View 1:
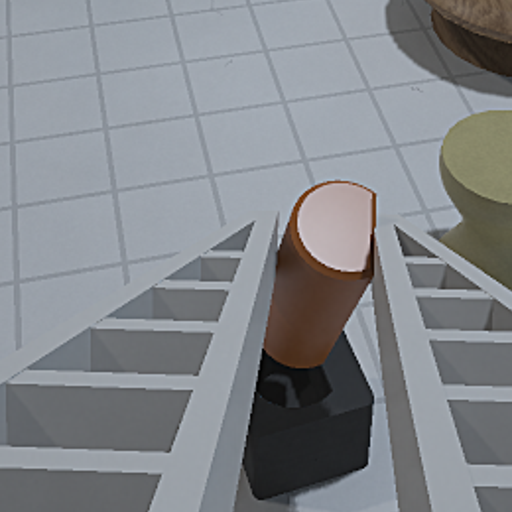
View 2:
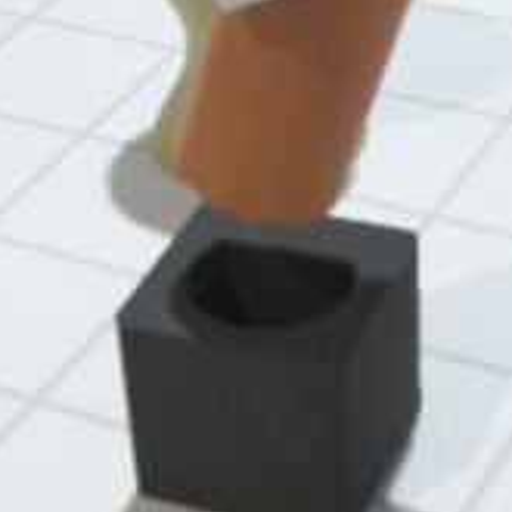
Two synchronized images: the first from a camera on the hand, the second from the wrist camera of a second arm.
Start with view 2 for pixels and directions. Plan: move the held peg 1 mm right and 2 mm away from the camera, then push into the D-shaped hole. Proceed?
No. That move goes the wrong way. Tilt the held peg's back end 19° left and 4° away from the camera, pivoting on its bottom. Roll it 21° counterclockwise, as seen from its back end. Move the held peg 1 mm right and 2 mm toward the camera. Then guide it straight in.
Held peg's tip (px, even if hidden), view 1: (298, 325)
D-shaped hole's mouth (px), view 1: (294, 368)
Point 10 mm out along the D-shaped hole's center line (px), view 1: (294, 335)
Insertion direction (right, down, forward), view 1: [0.00, 0.75, 0.66]
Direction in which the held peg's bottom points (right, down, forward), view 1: [-0.17, 0.53, 0.83]
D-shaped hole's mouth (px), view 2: (270, 275)
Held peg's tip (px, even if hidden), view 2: (255, 177)
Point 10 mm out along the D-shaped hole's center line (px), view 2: (264, 191)
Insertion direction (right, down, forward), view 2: [0.05, 0.81, 0.59]
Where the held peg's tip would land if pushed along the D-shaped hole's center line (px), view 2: (261, 265)
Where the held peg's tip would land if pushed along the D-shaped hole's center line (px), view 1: (298, 360)
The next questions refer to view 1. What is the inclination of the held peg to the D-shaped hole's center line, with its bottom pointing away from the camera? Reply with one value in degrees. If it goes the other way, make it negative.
16
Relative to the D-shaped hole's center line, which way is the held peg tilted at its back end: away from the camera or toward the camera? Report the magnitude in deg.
Toward, 16°
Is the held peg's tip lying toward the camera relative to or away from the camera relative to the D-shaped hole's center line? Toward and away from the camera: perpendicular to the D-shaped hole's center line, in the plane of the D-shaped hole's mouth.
Away
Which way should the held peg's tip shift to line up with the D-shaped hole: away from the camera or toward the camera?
Toward
